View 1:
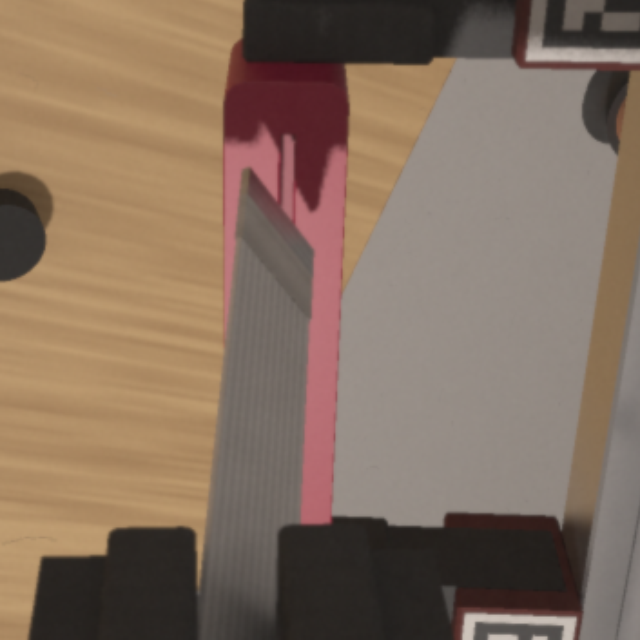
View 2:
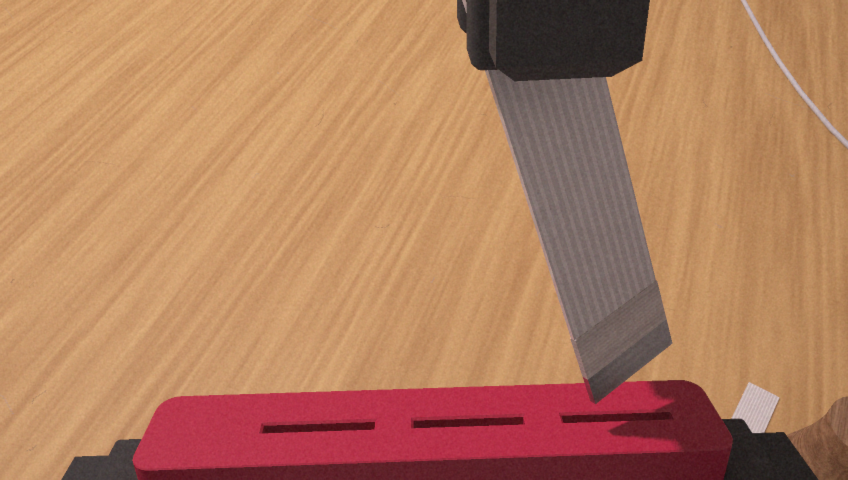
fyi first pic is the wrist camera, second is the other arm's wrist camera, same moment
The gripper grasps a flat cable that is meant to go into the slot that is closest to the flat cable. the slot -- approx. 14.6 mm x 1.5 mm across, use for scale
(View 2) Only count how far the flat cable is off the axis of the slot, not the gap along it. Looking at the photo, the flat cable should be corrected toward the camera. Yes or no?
Yes
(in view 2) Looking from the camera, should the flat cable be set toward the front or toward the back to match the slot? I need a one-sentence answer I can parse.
It should be set toward the front.
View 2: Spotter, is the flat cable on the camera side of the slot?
No
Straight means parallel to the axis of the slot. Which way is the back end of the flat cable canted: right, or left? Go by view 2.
It's canted left.
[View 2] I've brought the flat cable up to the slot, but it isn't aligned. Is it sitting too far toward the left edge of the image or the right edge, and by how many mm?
The right edge, 1.0 mm
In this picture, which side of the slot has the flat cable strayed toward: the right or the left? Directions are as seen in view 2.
It has strayed toward the right.
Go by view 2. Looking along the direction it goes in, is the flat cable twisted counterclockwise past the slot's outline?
Yes.
